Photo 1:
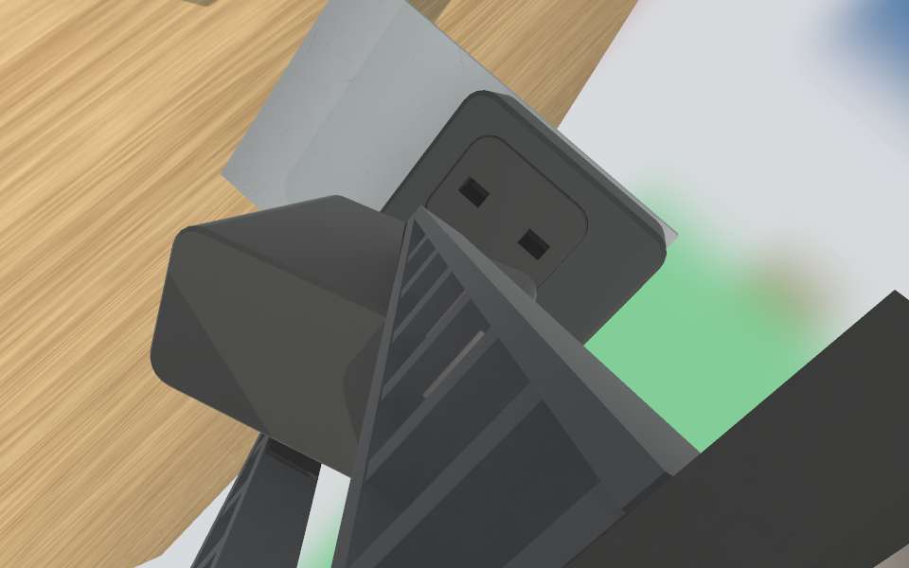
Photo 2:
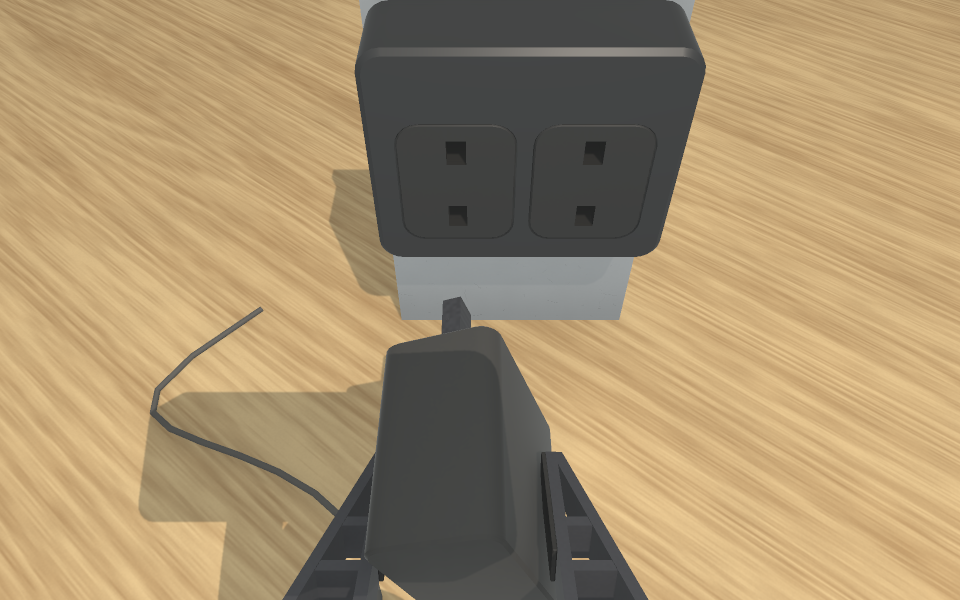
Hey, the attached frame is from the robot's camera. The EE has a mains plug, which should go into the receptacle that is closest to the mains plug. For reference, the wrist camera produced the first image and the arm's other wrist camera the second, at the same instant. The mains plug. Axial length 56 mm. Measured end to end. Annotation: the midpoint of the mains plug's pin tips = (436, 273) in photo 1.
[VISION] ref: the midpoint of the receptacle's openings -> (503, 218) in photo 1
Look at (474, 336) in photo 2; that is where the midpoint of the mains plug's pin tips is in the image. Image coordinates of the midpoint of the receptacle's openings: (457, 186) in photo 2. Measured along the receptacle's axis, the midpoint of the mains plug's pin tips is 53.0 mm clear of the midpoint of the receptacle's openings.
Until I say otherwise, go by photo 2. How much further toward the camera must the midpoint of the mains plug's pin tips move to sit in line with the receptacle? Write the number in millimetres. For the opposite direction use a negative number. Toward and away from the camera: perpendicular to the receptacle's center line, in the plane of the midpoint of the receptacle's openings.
-1
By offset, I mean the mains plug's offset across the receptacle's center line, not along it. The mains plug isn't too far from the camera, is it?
No, it isn't.
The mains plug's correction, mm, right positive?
-5 mm
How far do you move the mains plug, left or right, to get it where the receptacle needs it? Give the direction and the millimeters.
5 mm left
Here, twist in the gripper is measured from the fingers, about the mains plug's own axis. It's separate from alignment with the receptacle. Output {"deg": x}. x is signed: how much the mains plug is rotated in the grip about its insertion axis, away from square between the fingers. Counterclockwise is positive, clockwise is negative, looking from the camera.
{"deg": 19}
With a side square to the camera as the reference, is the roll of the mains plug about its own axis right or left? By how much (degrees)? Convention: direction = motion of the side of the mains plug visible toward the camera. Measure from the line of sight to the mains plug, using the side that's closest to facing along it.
20° left
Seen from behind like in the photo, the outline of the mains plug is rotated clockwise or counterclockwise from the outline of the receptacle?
counterclockwise
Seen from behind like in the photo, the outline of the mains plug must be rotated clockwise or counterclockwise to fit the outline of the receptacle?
clockwise
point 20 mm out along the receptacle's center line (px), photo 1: (486, 228)
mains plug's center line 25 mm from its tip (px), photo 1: (391, 305)
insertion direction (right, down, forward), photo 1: [0.28, -0.23, 0.93]
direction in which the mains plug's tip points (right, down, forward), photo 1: [0.28, -0.23, 0.93]
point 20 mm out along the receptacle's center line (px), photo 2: (455, 236)
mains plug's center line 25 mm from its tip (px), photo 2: (473, 434)
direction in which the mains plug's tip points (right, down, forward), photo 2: [0.00, -0.75, 0.66]
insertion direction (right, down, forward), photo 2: [0.00, -0.75, 0.66]
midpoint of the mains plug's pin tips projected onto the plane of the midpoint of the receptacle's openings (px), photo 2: (475, 184)
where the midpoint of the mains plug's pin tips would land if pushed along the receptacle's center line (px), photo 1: (494, 233)
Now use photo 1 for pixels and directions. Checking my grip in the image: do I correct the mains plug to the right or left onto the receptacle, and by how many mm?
Right, 3 mm
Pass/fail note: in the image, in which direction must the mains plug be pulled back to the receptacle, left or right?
Right
